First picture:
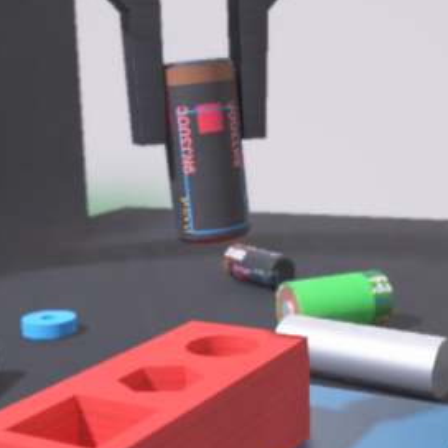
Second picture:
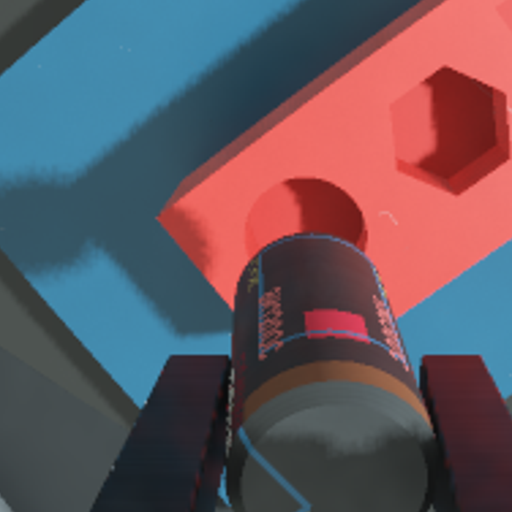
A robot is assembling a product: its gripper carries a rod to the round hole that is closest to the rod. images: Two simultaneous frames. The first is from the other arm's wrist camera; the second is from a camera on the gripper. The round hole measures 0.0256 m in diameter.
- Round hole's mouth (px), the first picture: [222, 345]
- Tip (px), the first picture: [214, 237]
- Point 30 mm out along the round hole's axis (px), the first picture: [219, 259]
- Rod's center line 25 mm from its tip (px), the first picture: [205, 162]
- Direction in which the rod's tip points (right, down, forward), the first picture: [0.11, 0.98, 0.18]
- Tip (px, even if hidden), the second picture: [309, 299]
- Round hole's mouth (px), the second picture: [305, 237]
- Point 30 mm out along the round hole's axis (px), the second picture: [302, 282]
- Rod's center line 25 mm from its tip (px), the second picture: [317, 362]
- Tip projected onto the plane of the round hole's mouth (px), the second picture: [312, 239]
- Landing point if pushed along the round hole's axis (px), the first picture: [218, 345]
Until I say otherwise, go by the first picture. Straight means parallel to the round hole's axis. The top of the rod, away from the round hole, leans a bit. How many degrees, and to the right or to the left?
4° to the left
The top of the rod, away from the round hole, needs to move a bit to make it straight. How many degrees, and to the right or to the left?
4° to the right
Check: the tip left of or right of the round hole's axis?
Left
